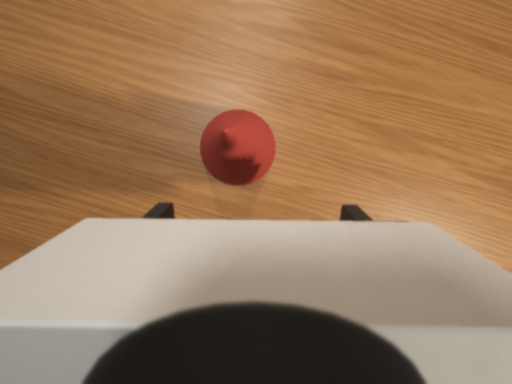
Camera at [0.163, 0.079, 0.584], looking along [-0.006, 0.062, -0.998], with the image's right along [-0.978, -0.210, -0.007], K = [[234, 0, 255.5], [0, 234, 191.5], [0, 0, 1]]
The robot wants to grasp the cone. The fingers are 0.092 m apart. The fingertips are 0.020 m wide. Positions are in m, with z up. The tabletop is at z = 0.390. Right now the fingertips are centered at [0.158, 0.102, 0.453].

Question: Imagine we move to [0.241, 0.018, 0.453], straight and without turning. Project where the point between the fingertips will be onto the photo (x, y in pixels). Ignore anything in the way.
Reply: [140, 36]

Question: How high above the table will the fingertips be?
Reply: 0.063 m

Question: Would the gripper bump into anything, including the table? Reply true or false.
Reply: false
